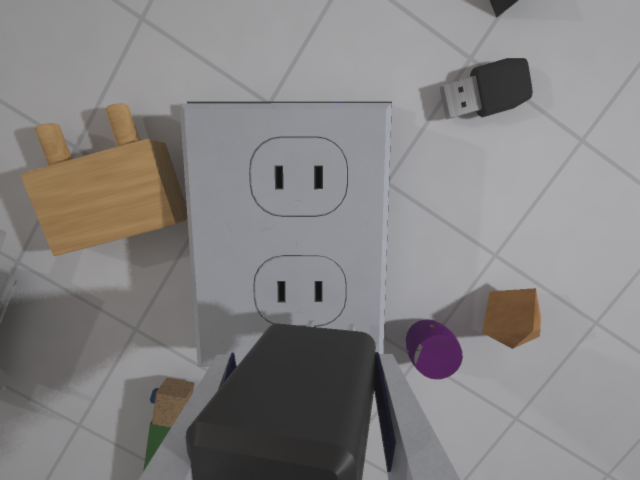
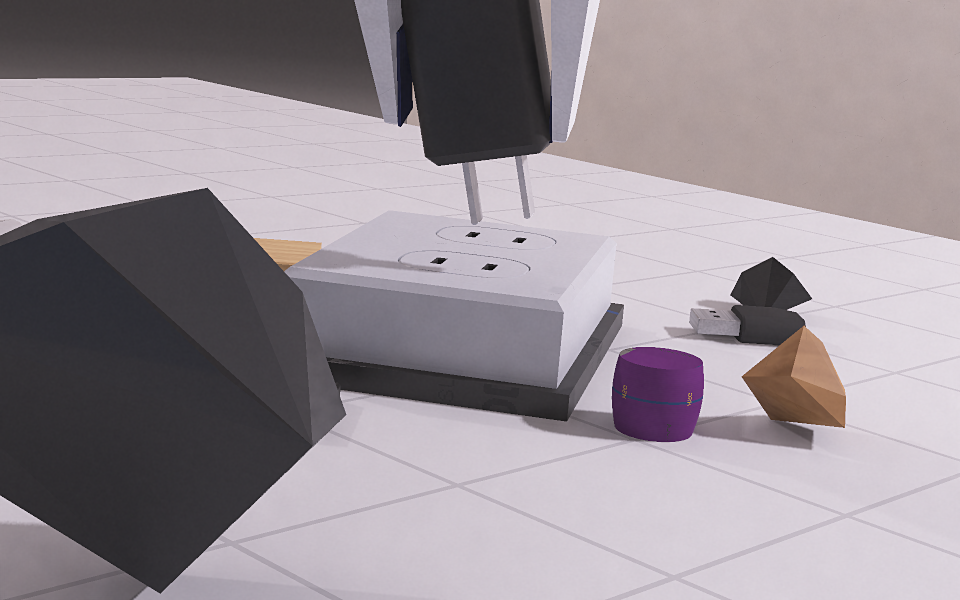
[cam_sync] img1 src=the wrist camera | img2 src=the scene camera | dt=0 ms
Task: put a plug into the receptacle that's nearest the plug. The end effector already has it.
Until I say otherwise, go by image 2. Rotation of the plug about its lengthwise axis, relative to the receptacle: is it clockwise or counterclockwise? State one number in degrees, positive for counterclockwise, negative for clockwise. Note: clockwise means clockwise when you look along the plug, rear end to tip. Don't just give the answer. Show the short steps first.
Across its tip, its midline runs from (474, 222) to (533, 216)
Matched to the receptacle, that would run from (474, 222) to (533, 216)
So it's rolled about 0°
=> 0

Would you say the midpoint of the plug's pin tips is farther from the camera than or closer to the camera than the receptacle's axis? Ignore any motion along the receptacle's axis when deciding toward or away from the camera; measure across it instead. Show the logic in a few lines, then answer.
Image 2: tip at (503, 219), receptacle at (464, 263)
Image 1: tip at (331, 331), receptacle at (300, 291)
Let g be the gap along the axis, d the offset away from image 2's camera, and s the offset to the right in image 2
s ≈ 8.5 mm
In image 2 it looks 11.2 mm out along the axis: 0.98 g + 0.2 d = 11.2
In image 1 it looks 10.9 mm out along the axis: 0.32 g - 0.9 d - 0.31 s = 10.9
Solving: g = 13.5 mm, d = -10.2 mm
=> Closer

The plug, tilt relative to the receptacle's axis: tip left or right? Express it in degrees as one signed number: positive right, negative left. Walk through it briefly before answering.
Tip at (503, 219)
30 mm back along its center line: (484, 92)
If it were straight, that would be at (514, 92)
The difference has a component of 30.0 px left
At about 4.32 px/mm, that's 30.0 / 4.32 = 6.9 mm
Its rear end leans asin(6.9 / 30) = 13° that way, so its tip points right
=> 13

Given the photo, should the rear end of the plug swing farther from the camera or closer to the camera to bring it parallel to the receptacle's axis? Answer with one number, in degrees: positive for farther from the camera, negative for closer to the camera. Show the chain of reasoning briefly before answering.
If it were straight, the plug would be seen about 80° from end-on
It's seen about 80° from end-on
Its rear end leans 80 - 80 = 0°
=> 0
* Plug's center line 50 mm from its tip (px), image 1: (280, 452)
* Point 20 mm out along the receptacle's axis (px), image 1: (297, 313)
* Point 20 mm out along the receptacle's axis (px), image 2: (470, 182)
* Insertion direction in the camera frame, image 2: [-0.08, 0.97, 0.22]
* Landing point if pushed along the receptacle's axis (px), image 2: (498, 275)
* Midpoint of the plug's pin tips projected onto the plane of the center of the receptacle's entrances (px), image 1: (330, 314)
